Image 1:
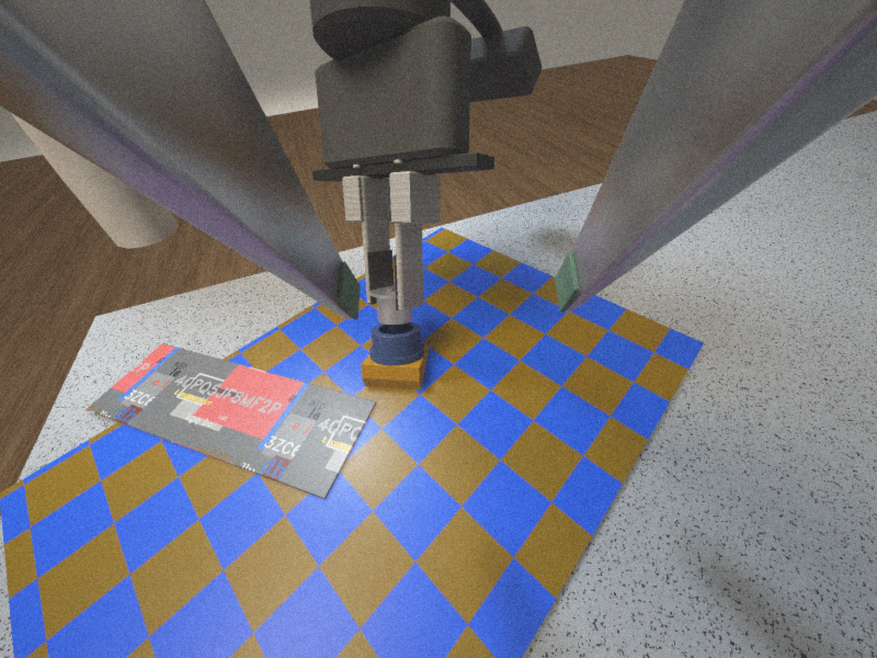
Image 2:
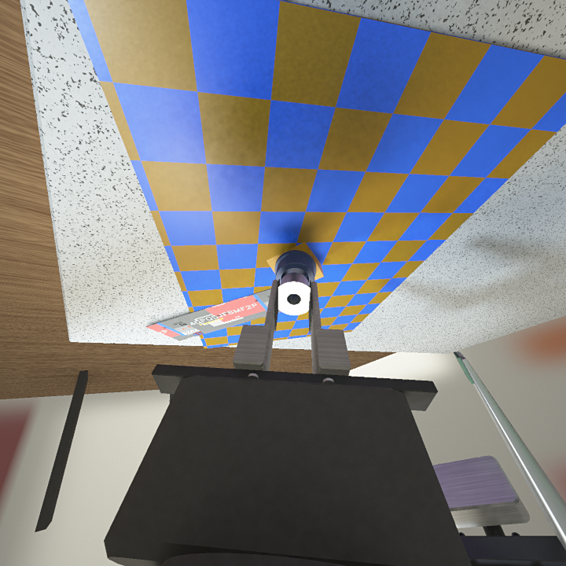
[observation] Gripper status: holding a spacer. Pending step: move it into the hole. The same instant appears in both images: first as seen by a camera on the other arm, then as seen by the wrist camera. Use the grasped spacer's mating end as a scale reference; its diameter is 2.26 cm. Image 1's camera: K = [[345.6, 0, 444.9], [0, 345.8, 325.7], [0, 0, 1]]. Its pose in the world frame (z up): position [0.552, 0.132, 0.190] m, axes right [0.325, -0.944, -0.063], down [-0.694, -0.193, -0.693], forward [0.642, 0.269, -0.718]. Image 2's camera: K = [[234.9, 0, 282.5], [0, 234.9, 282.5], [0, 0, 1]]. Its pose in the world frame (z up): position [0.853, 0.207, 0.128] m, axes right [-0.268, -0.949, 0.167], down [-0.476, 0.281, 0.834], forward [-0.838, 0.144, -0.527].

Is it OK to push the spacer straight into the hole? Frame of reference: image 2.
Yes. It's lined up and straight, so guide it straight in.

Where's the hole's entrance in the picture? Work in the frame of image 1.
(395, 328)

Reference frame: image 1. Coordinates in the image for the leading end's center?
(395, 319)

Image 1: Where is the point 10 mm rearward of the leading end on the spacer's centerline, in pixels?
(394, 304)

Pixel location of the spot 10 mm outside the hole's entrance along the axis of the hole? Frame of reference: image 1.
(395, 314)

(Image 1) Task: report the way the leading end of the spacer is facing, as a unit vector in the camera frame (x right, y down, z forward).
[0.00, 0.95, 0.32]

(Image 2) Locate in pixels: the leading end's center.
(294, 284)

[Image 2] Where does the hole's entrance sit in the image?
(294, 280)

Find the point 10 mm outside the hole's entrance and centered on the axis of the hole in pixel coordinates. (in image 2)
(294, 286)

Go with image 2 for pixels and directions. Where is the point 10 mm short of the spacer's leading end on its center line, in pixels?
(294, 291)

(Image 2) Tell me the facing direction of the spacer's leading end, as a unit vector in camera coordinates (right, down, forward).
[0.06, -0.55, 0.83]

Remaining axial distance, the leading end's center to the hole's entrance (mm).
6.3 mm

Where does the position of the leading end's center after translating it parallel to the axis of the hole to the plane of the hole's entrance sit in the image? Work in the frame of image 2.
(294, 280)

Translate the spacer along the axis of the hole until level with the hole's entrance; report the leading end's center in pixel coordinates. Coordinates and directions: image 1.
(395, 328)

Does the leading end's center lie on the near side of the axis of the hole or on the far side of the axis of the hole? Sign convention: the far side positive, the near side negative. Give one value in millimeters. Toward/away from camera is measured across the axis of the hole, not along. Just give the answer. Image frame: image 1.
0.0
